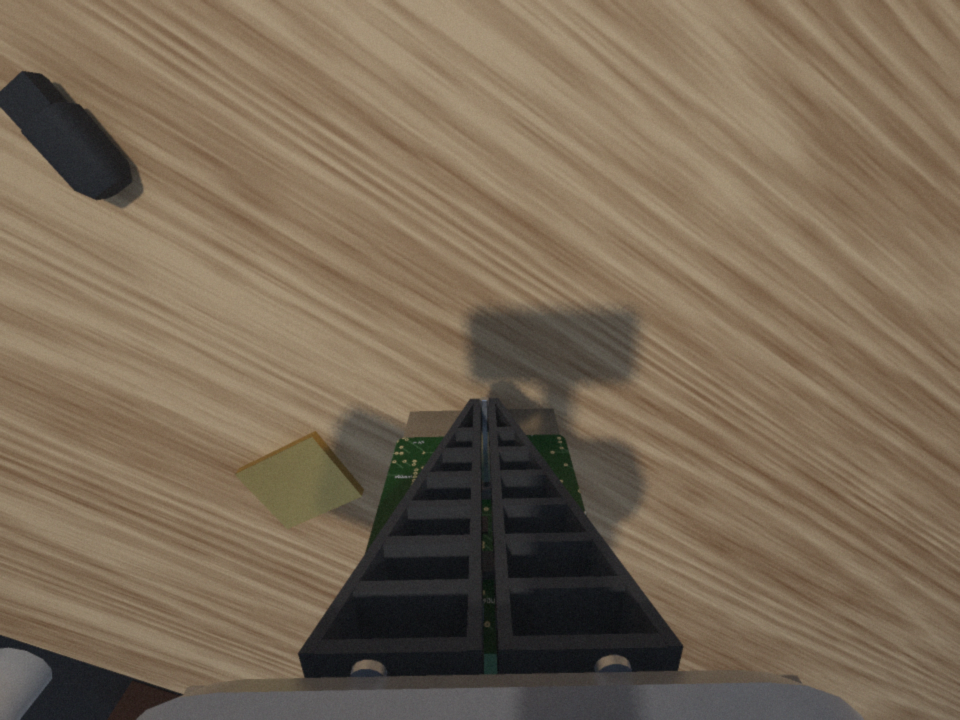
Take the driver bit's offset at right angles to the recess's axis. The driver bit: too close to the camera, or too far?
Too close
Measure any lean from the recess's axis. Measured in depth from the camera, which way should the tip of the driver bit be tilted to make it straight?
Away from the camera
